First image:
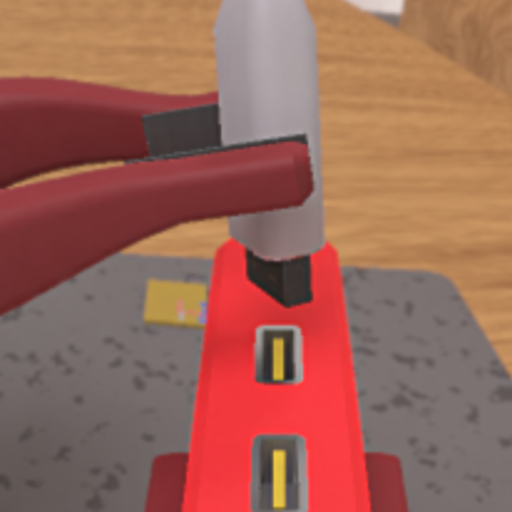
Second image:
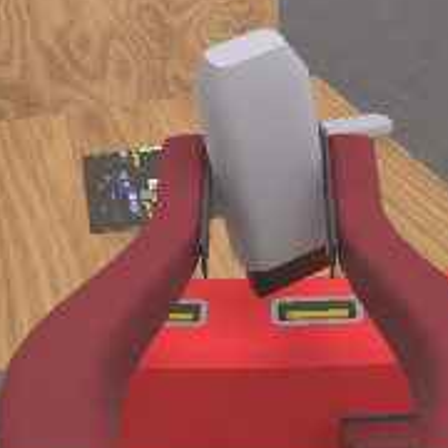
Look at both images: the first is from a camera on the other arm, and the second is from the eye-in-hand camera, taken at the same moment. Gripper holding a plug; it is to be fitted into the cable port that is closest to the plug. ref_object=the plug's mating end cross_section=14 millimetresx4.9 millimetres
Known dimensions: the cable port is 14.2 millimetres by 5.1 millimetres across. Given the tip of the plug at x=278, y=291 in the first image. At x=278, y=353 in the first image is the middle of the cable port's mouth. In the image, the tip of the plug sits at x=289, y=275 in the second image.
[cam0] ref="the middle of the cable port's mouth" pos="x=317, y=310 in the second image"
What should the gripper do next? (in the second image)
Tilt the plug's rear end 7° to the right and 3° away from the viewer, pivoting on its leading end. Turn it 27° clockwise, as seen from its rear end. Shift the plug 4.8 mm to the right. Then push it straight in.

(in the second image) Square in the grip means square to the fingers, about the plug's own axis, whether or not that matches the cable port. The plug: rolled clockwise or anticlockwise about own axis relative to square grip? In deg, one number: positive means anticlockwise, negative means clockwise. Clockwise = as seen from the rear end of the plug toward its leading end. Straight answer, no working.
27

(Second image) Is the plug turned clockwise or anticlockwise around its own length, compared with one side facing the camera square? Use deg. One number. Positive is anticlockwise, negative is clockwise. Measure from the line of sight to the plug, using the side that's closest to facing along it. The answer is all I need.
20
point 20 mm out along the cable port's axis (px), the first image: x=278, y=238
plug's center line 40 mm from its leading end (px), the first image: x=263, y=32
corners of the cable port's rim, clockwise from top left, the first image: x=262, y=329, x=294, y=329, x=295, y=380, x=261, y=380
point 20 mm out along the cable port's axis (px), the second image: x=317, y=223
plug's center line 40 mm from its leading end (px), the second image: x=251, y=85
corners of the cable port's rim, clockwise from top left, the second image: x=277, y=302, x=355, y=299, x=357, y=318, x=277, y=321
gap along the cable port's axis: 8.5 mm
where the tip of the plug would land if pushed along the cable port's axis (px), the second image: x=290, y=311
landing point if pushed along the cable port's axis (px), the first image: x=278, y=337

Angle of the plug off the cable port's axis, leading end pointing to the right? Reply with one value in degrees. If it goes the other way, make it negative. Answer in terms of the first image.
3

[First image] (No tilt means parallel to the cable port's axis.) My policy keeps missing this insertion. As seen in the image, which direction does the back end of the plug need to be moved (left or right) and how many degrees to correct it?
Right, 3 degrees
